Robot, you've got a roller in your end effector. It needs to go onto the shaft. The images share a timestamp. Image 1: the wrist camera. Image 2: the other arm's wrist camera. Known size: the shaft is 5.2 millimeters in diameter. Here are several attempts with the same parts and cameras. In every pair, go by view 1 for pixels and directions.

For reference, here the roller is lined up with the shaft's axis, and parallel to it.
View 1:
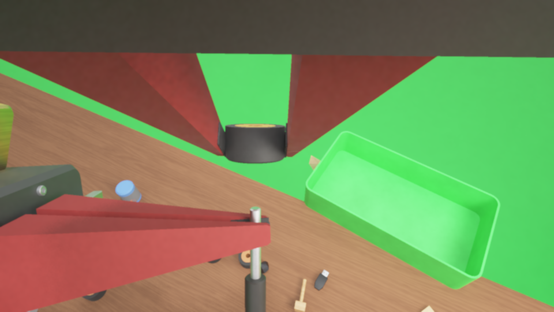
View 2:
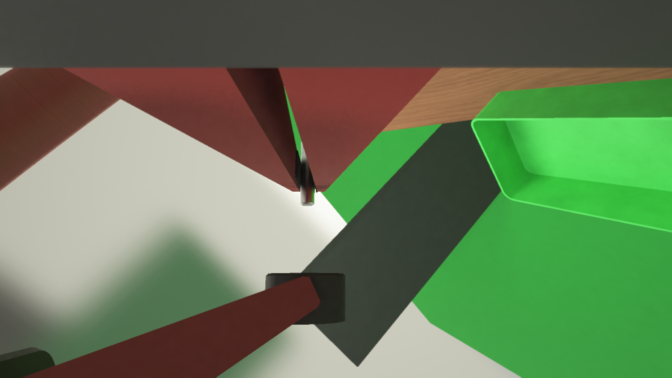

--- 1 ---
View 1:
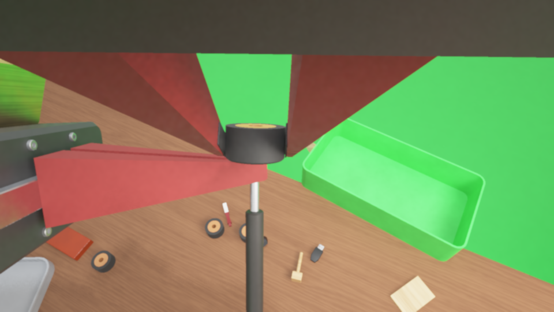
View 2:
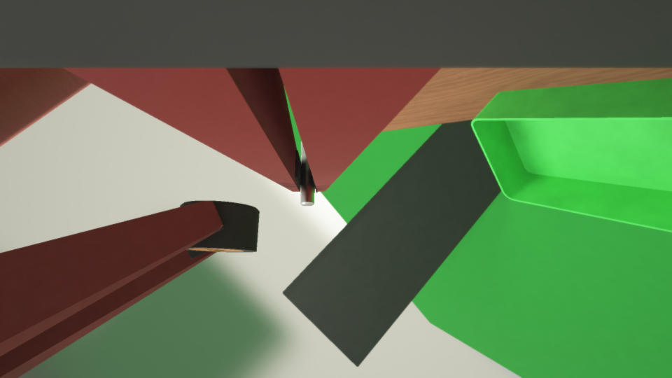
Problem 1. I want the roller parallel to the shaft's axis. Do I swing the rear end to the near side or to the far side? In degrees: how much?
Far side, 1 deg

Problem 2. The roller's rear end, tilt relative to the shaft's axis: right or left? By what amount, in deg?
Right, 1 deg

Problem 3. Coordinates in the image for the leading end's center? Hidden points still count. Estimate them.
[255, 158]

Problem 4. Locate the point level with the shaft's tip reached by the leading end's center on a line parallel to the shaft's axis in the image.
[255, 160]

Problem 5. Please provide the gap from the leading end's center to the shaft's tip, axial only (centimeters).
0.09 cm
